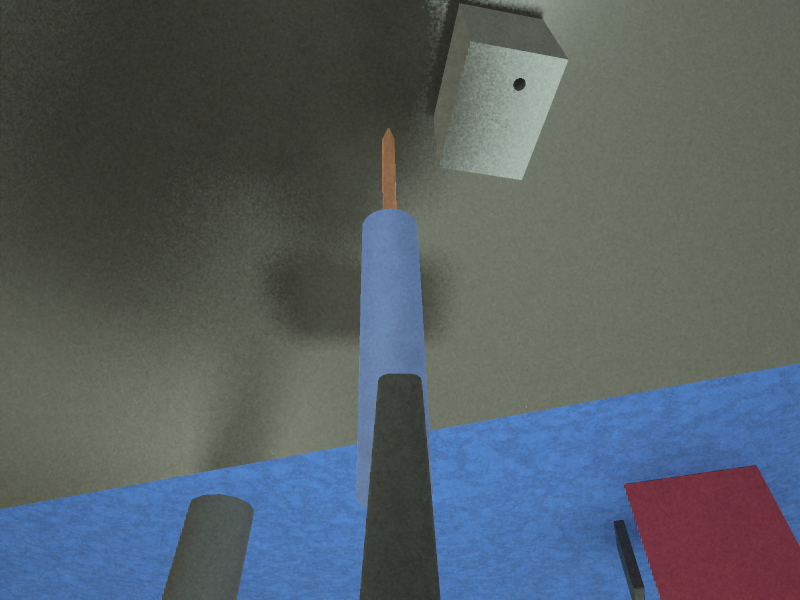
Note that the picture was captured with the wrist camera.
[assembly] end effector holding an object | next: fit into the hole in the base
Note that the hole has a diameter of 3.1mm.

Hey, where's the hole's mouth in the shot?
(519, 84)

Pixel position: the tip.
(388, 128)

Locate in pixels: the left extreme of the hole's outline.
(513, 86)

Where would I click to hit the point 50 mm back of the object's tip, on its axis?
(391, 319)

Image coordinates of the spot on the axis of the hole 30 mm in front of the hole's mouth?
(543, 143)

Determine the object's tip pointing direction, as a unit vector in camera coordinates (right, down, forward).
[-0.02, -0.82, 0.57]

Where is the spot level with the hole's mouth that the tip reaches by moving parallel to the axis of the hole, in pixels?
(389, 92)

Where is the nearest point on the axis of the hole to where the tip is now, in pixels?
(534, 120)

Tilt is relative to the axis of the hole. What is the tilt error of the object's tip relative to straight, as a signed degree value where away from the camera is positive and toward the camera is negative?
-11°

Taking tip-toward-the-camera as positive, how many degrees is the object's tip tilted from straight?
11 degrees

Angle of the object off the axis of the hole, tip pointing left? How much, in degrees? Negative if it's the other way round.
-1

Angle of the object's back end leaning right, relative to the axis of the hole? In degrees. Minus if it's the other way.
-1
